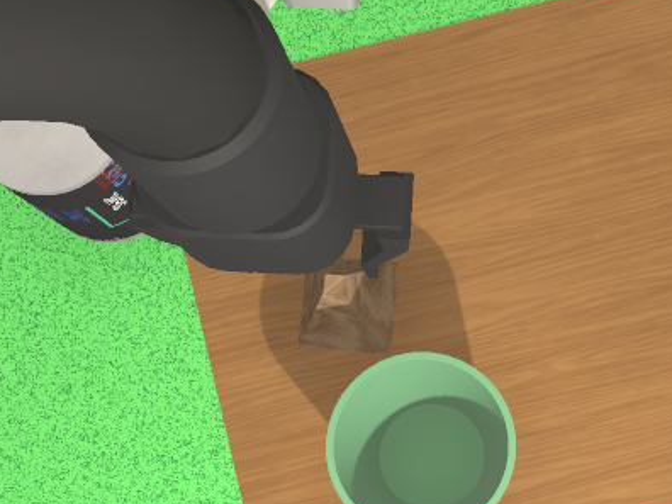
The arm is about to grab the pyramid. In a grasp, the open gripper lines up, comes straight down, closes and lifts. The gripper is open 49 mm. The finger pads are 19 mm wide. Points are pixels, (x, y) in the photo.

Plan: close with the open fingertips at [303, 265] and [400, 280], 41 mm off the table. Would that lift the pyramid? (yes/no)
yes
